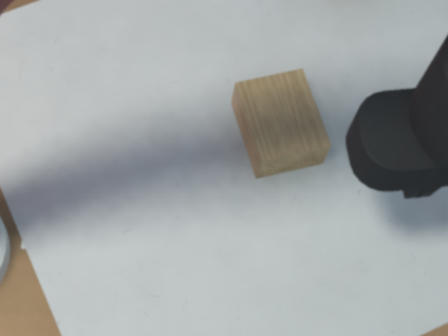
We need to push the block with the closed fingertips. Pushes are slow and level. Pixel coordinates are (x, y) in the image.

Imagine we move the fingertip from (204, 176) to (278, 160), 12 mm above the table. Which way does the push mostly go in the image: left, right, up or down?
right

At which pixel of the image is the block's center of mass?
(279, 123)

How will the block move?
It slides, and turns counterclockwise by about 30° (seen from above).
